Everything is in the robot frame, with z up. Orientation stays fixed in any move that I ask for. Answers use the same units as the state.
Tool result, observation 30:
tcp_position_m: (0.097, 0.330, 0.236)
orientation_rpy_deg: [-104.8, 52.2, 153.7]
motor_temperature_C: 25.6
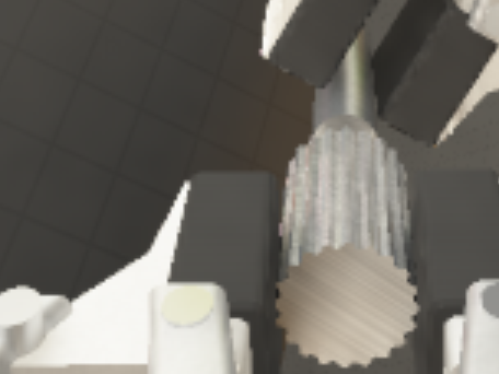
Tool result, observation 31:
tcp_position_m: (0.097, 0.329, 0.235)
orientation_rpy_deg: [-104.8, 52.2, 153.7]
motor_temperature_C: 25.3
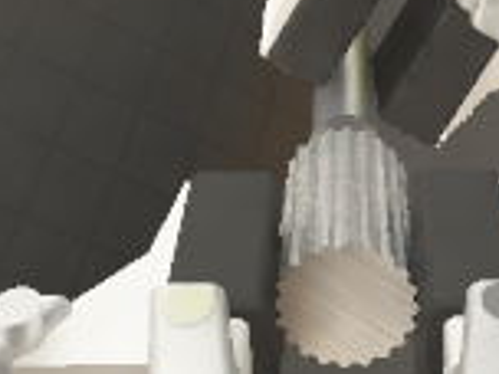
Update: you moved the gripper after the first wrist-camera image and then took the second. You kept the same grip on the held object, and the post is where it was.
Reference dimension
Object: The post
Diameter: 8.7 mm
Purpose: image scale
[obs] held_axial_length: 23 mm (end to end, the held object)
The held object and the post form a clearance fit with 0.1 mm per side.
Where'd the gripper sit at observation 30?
(0.097, 0.330, 0.236)
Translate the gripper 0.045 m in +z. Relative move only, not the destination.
(0.000, 0.000, 0.045)
